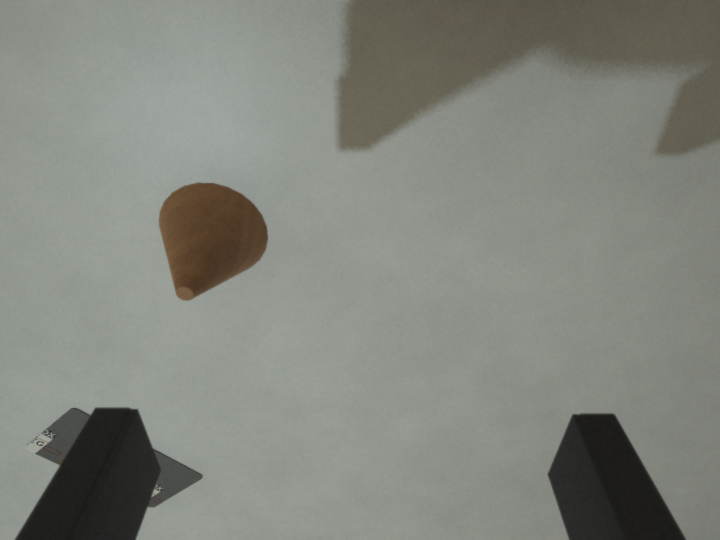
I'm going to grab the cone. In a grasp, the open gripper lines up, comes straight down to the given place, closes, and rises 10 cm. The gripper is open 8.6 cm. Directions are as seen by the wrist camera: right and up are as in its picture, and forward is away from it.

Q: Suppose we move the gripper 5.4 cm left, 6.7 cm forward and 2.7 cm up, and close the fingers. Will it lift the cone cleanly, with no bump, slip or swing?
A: Yes.

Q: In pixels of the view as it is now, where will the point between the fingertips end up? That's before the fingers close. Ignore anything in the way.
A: [200, 298]

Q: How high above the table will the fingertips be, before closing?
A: 3.5 cm

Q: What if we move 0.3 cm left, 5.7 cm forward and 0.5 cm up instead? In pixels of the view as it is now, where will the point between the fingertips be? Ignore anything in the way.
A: [348, 365]

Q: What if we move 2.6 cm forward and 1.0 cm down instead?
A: [356, 444]

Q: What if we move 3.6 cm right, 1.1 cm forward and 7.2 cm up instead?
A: [511, 116]

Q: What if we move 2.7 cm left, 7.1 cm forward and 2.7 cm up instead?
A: [281, 296]

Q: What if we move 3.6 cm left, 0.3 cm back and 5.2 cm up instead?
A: [176, 194]

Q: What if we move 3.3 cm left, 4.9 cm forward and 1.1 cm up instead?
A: [249, 351]
